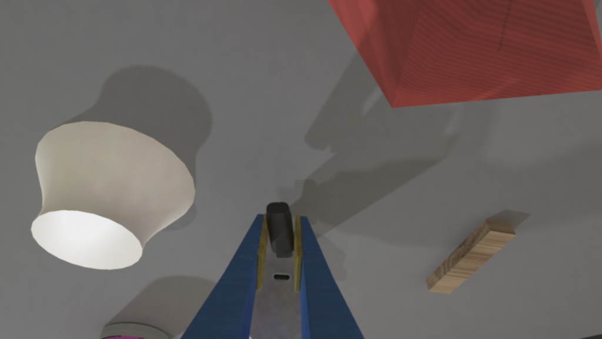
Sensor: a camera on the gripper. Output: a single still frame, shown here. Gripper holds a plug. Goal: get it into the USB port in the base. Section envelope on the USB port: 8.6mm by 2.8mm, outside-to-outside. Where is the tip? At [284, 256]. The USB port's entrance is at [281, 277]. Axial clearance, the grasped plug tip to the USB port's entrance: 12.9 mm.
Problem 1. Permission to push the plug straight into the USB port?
No. Tilt the plug's tail end 10° to the right and 3° nearer to the camera, pivoting on its tip. Move the plug 0.0046 m nearer to the camera. Then slide it straight in.

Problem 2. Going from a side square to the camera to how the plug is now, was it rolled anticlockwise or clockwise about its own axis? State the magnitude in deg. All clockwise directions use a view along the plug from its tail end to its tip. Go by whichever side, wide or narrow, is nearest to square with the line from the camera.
9° clockwise
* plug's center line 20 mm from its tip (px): [280, 230]
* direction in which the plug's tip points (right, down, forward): [0.06, 0.76, 0.65]
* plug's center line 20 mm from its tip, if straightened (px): [288, 232]
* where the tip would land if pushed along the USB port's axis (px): [282, 269]
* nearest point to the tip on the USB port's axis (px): [283, 264]
